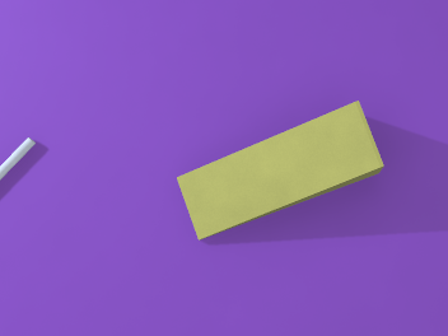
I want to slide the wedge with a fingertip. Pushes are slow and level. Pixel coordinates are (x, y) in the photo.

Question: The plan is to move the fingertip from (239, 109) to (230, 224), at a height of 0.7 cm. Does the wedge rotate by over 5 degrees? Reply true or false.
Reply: true
